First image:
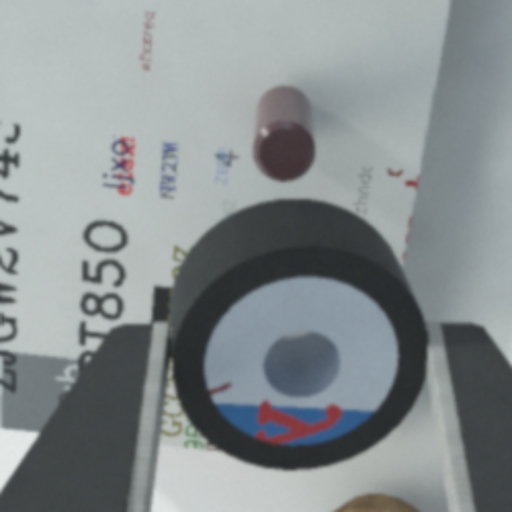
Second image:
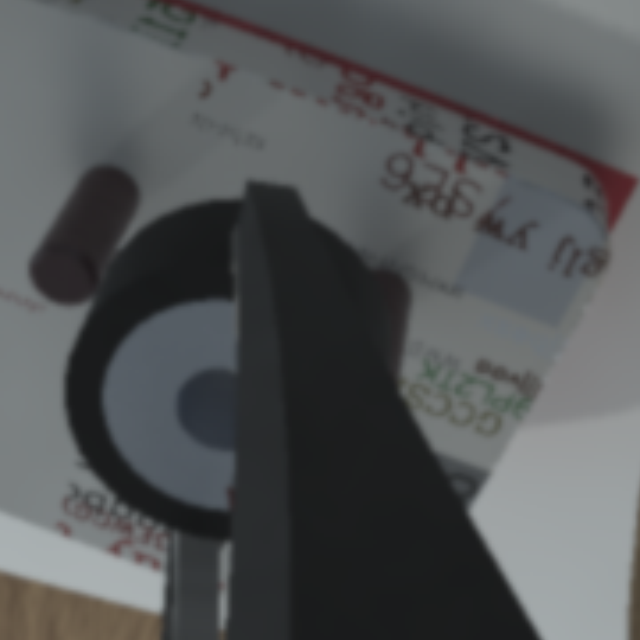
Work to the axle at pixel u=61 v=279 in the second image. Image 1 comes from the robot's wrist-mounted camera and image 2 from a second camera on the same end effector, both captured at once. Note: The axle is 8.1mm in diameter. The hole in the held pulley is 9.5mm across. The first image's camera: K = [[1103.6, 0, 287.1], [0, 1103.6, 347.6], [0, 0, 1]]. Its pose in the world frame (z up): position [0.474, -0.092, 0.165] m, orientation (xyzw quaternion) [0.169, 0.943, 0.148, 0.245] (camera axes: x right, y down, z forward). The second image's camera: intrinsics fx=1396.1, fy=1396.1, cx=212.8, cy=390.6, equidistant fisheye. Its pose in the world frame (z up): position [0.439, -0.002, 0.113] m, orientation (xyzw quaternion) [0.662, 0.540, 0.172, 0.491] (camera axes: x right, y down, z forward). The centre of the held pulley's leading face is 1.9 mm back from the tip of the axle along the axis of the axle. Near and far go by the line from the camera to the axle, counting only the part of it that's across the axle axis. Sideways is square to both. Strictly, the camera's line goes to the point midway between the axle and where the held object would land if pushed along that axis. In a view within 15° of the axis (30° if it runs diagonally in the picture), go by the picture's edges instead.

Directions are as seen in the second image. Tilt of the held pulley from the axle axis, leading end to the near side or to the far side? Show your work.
Leading end at (241, 333)
10 mm back along its center line: (230, 380)
If it were straight, that would be at (223, 387)
The difference has a component of 8.8 px to the near side
At about 7.95 px/mm, that's 8.8 / 7.95 = 1.1 mm
Its tail end leans asin(1.1 / 10) = 6° that way, so its leading end points to the far side
So: far side
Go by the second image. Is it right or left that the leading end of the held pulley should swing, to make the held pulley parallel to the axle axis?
right
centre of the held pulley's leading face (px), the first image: (288, 306)
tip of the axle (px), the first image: (284, 153)
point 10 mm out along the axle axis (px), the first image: (284, 177)
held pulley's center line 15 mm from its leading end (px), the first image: (301, 362)
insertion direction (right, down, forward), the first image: [0.00, -0.45, 0.89]
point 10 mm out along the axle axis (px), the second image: (33, 329)
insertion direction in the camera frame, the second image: [0.20, -0.58, 0.79]
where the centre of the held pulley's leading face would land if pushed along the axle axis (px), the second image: (245, 323)
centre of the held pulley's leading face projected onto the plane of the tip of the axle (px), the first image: (288, 300)
